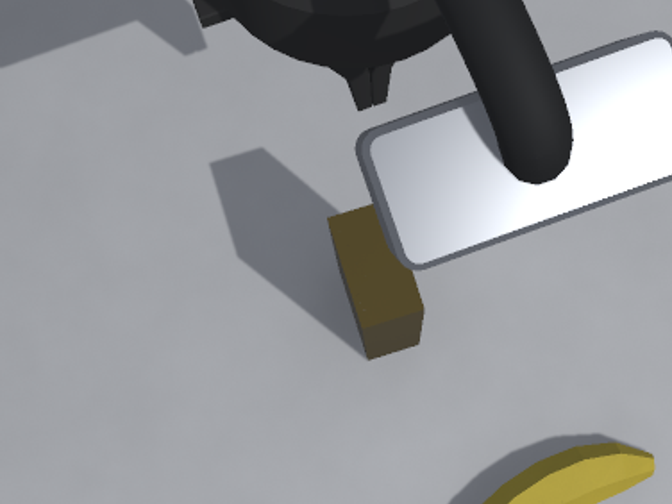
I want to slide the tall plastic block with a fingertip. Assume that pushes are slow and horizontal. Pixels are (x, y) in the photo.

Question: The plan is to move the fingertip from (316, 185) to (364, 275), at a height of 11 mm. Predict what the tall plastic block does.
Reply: It slides along with almost no turn.

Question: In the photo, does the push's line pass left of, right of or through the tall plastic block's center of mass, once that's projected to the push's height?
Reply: Through it

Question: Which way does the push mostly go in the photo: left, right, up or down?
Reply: down
